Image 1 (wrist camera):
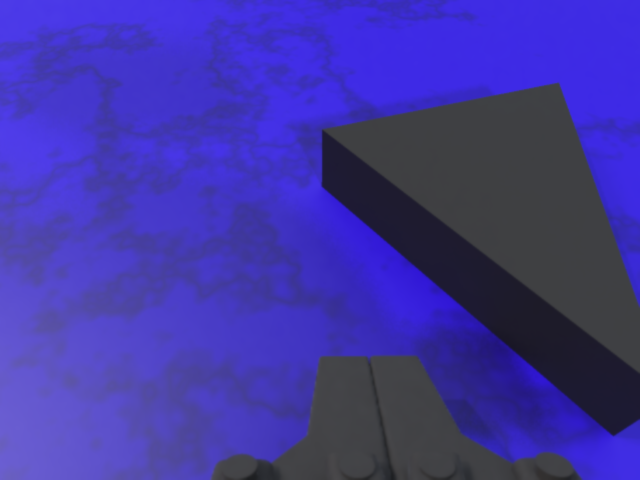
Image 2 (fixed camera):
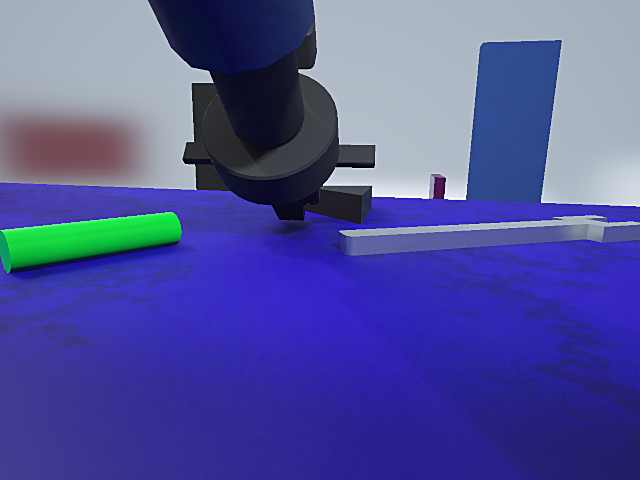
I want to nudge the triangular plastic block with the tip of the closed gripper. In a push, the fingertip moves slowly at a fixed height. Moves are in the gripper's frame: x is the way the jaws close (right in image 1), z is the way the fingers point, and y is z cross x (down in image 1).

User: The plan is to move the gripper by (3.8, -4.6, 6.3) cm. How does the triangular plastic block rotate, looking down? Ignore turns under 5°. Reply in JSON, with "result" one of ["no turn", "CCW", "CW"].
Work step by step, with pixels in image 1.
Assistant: The push goes from (367, 403) to (475, 147).
In image 1, it goes mostly up.
The center of mass is at (487, 204).
The push's line passes left of the center of mass.
Pushing up, left of the center of mass, turns it clockwise.
Answer: {"result": "CW"}
